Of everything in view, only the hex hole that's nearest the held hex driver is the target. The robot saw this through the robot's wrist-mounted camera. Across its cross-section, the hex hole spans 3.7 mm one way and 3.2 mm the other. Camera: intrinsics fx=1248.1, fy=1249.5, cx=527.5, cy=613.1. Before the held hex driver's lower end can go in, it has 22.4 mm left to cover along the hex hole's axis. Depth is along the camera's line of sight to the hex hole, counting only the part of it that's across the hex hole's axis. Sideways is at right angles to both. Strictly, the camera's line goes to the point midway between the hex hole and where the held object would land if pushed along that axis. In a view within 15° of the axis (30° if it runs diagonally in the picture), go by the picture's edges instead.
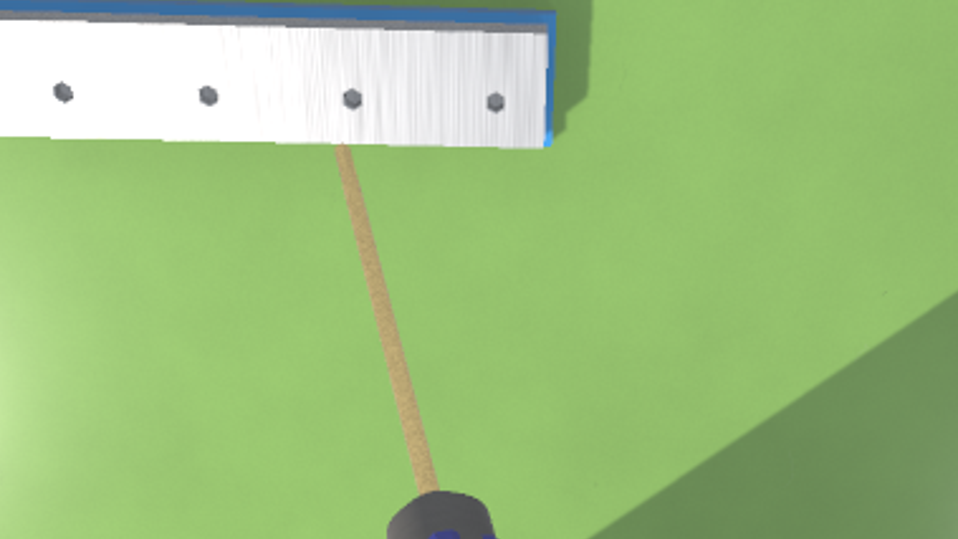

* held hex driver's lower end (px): (342, 149)
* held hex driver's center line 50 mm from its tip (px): (391, 344)
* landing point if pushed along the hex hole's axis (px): (353, 111)

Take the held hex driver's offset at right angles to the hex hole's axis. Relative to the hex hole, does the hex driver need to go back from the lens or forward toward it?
Forward toward the lens, 2.0 mm.

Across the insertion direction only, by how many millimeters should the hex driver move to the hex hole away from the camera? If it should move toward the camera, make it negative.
-2.0 mm

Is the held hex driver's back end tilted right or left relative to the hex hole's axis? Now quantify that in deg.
right, 18°

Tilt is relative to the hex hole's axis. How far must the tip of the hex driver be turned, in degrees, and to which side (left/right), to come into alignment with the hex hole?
18 degrees, right

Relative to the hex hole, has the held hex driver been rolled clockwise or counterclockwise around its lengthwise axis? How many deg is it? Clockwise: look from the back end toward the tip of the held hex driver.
Can't tell exactly from this view: somewhere between 22° clockwise and 15° counterclockwise. A closer look or another angle would help.

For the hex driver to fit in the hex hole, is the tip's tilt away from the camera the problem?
No

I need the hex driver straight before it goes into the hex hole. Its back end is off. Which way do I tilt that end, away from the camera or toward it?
Toward the camera.
